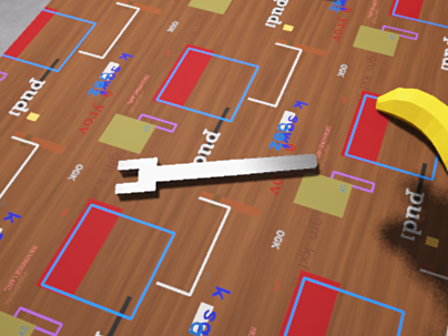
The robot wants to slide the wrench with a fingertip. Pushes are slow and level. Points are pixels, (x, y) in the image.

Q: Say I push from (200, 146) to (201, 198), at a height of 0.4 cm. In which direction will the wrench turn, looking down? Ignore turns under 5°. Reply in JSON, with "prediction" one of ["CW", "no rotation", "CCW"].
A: {"prediction": "CCW"}
